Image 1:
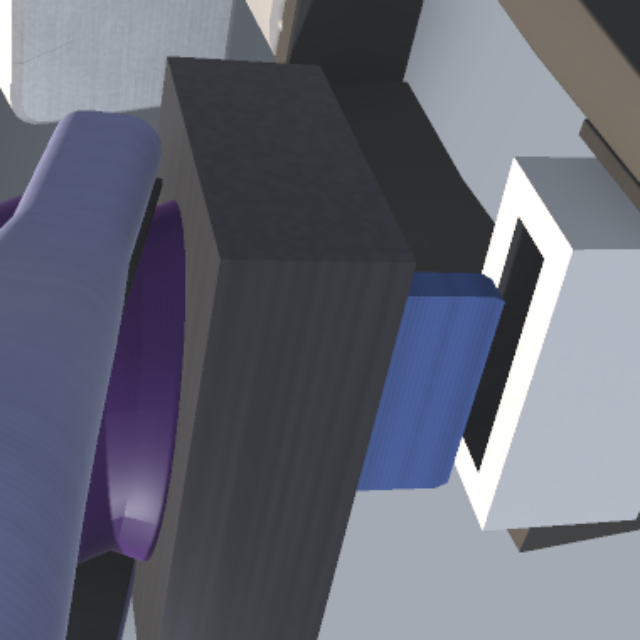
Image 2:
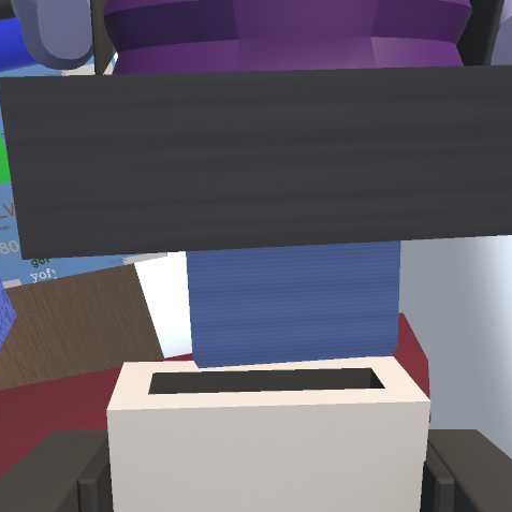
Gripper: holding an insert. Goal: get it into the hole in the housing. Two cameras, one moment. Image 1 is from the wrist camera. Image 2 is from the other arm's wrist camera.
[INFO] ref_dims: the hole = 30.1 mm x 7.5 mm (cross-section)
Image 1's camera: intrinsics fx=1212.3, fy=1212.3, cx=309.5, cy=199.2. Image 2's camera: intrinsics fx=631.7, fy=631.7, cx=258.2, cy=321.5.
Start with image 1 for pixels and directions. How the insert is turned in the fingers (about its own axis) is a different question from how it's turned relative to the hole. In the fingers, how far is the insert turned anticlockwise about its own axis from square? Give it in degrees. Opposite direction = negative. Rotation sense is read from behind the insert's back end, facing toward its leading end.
0.0

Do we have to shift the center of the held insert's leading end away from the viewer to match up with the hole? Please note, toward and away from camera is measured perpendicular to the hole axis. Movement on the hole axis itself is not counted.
No

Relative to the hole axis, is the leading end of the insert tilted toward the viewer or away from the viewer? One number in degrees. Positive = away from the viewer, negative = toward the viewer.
1.5

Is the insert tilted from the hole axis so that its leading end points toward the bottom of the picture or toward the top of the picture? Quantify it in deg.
Down, 1.5 deg

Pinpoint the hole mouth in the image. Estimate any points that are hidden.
(497, 349)

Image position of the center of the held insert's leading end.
(469, 384)

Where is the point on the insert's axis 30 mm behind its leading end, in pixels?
(195, 388)

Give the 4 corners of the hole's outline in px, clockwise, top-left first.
(518, 215), (544, 259), (478, 473), (458, 426)

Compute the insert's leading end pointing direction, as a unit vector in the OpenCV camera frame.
[0.96, 0.03, 0.27]

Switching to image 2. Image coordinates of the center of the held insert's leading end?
(294, 356)

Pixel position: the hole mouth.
(265, 380)

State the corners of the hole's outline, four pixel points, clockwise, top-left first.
(152, 372), (371, 367), (385, 388), (147, 394)

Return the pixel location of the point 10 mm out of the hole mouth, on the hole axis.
(266, 307)

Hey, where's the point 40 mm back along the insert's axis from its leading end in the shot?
(288, 28)

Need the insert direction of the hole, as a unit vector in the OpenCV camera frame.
[-0.01, 0.96, 0.28]

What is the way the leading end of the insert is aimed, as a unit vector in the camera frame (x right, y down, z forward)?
[0.03, 0.96, 0.29]

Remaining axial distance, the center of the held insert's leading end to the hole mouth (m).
0.0028 m

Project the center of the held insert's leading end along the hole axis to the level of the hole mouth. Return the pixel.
(293, 376)

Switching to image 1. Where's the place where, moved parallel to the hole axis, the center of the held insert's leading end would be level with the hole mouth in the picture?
(493, 383)
